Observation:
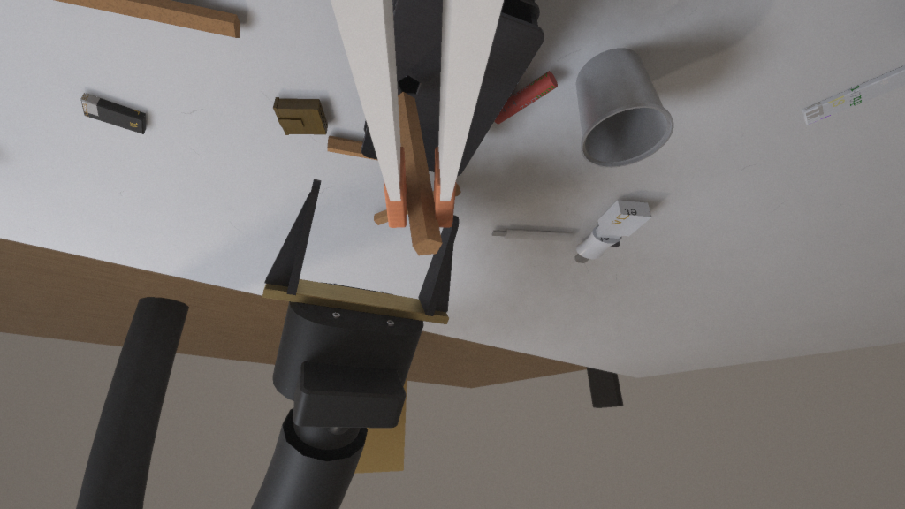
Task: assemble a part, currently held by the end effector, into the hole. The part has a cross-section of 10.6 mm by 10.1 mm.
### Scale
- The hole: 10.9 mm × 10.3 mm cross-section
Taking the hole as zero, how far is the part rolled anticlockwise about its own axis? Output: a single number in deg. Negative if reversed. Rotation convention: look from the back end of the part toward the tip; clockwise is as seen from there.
-1
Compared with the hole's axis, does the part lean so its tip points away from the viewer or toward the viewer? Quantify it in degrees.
away, 8°
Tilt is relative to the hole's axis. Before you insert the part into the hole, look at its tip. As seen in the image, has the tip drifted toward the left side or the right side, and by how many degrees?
The left side, 8 degrees
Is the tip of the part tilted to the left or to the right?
The tip is tilted to the left.
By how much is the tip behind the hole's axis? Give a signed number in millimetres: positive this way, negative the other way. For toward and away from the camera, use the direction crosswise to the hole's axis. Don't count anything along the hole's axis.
0.7
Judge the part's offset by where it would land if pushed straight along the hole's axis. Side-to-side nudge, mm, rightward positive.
1.9 mm
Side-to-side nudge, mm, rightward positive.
1.9 mm
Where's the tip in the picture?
(404, 102)
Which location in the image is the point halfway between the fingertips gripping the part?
(420, 208)
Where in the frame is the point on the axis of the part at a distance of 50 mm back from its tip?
(416, 177)
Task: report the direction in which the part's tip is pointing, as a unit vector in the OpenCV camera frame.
[-0.17, -0.82, 0.54]
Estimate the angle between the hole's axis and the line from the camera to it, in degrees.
41°
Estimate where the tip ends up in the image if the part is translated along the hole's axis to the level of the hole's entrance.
(404, 87)
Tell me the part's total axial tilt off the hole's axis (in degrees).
11°
